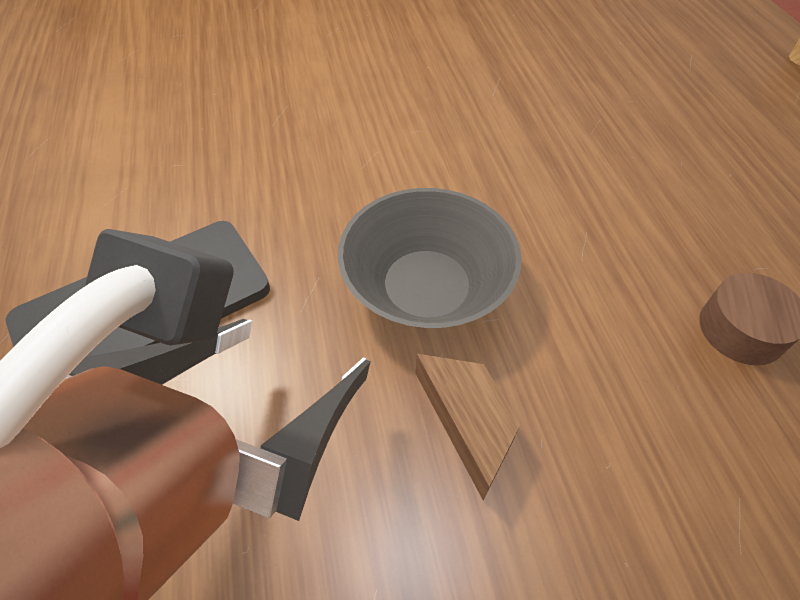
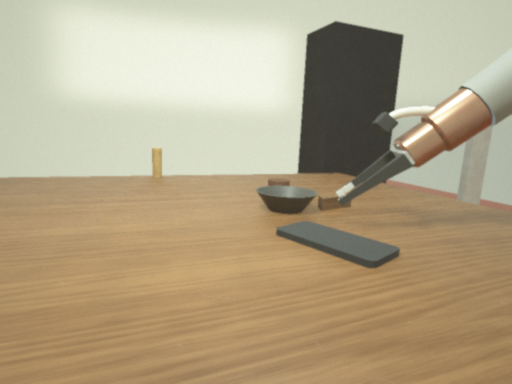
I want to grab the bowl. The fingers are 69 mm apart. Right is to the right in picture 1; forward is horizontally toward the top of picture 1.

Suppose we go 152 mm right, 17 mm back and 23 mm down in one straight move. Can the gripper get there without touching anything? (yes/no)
no
